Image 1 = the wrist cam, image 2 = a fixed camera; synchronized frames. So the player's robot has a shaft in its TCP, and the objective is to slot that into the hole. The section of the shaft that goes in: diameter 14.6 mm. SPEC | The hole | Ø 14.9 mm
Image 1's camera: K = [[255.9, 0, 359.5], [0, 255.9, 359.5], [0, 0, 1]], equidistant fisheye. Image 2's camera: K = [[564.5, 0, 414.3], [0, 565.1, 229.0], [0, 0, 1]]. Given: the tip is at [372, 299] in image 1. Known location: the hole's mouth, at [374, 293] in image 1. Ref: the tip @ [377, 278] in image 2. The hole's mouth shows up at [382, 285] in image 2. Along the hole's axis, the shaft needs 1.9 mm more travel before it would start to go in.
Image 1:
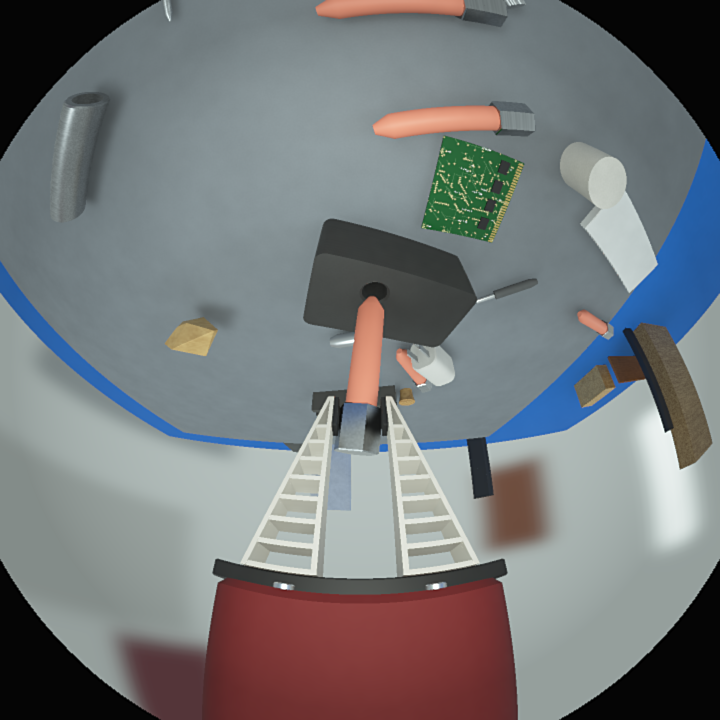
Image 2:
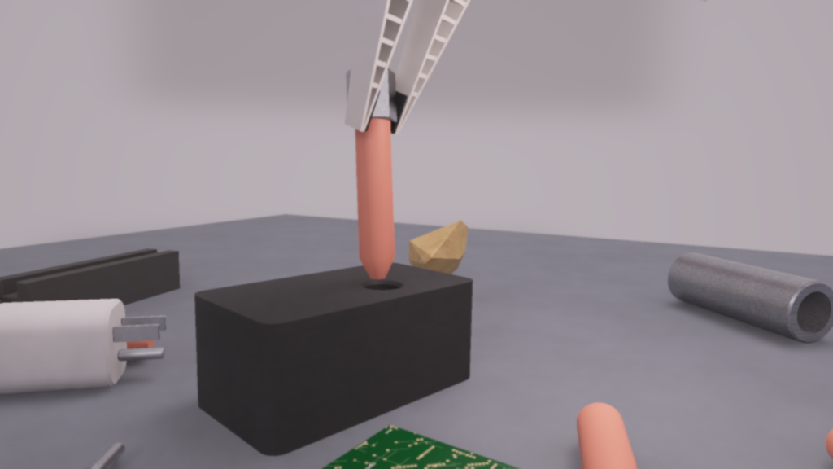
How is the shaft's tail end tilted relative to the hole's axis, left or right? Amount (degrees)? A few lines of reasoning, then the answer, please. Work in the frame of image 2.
Tip at [377, 278]
50 mm back along its center line: [373, 156]
If it were straight, that would be at [378, 154]
The difference has a component of 5.3 px left
At about 2.49 px/mm, that's 5.3 / 2.49 = 2.1 mm
Its tail end leans asin(2.1 / 50) = 2° that way, so its tip points right
Answer: Left, 2°
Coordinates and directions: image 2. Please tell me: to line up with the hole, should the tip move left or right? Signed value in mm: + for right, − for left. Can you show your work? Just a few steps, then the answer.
Tip at [377, 278], hole at [382, 285]
Gap along the axis ≈ 1.9 mm
Pushed straight in, it lands at [377, 283]
Its miss has a component of 4.7 px left
Scale that way ≈ 2.47 px/mm
Offset = 4.7 / 2.47 = 1.9 mm
Answer: 1.9
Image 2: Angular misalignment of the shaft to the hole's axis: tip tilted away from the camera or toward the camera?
Toward
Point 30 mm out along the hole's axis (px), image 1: [377, 333]
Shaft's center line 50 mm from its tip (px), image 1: [363, 380]
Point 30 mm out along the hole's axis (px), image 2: [383, 210]
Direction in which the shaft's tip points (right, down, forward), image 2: [0.03, 1.00, -0.02]
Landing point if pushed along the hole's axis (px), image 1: [372, 297]
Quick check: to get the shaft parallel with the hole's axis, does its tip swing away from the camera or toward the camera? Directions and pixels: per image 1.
Away
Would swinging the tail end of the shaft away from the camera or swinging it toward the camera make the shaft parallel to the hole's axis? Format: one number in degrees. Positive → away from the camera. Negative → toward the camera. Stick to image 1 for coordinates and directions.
-6
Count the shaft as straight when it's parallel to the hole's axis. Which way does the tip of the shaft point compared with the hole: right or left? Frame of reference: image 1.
Right
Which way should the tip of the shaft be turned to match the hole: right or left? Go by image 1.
Left
